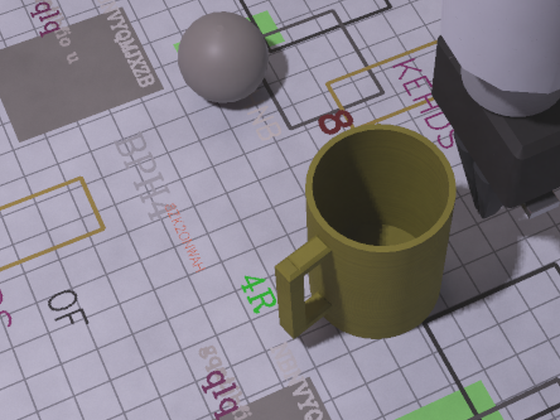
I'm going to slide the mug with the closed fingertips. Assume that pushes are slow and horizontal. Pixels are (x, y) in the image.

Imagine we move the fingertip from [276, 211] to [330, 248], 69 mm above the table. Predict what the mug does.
It slides, and turns counterclockwise by about 30° (seen from above).
